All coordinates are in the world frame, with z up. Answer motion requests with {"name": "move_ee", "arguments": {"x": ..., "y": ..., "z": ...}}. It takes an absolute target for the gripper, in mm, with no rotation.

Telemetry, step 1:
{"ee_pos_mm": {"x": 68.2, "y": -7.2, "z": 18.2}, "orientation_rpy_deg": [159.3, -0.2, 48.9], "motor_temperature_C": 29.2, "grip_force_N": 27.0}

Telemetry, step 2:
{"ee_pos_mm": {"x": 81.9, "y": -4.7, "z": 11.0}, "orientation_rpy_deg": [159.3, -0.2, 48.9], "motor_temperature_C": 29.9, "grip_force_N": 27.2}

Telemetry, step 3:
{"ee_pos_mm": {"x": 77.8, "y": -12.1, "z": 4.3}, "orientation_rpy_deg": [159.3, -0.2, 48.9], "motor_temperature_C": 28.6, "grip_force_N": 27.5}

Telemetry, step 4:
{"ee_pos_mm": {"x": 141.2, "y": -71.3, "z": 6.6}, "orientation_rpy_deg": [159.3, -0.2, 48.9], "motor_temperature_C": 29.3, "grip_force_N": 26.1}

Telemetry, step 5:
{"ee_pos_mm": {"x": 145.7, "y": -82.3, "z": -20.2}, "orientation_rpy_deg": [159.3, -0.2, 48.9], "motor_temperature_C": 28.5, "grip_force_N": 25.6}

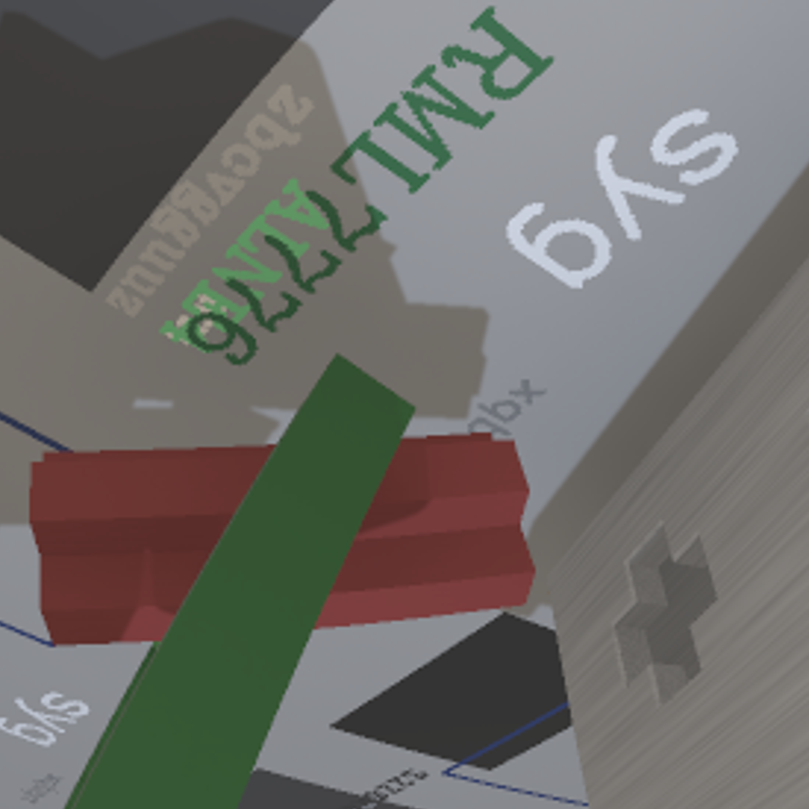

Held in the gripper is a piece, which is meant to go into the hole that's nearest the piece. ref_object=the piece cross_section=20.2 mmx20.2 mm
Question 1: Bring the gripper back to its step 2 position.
{"name": "move_ee", "arguments": {"x": 81.9, "y": -4.7, "z": 11.0}}
